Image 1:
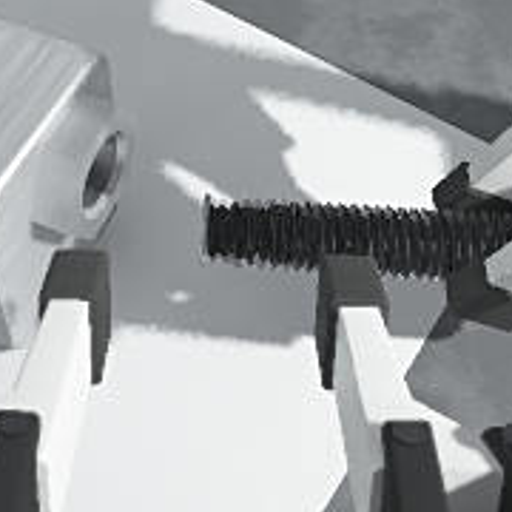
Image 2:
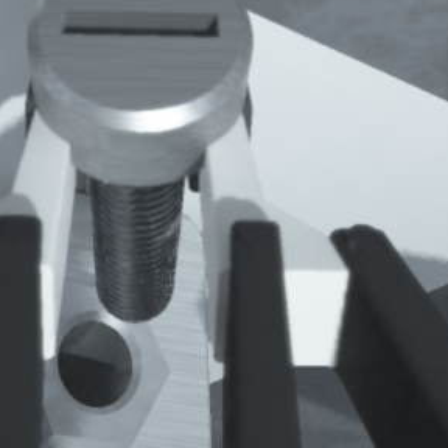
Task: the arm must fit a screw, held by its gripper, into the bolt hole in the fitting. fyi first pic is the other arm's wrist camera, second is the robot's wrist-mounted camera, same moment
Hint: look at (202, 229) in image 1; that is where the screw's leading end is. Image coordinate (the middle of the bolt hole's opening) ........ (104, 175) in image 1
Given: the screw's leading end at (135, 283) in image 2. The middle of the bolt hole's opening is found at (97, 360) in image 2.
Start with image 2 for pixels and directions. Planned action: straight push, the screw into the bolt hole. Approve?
Not yet. Swing the screw's rear end 20° right, pivoting on its tip. Shift the screw 9 mm down in the image. Then push it straight in.
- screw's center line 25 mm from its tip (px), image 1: (295, 235)
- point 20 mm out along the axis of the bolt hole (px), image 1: (172, 200)
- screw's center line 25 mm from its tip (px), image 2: (136, 237)
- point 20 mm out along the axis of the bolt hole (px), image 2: (124, 335)
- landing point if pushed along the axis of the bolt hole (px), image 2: (97, 322)
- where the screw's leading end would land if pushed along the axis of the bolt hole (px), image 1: (108, 193)
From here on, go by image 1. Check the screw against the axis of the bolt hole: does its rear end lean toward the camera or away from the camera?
away
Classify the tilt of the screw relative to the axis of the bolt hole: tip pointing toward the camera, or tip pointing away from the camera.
toward
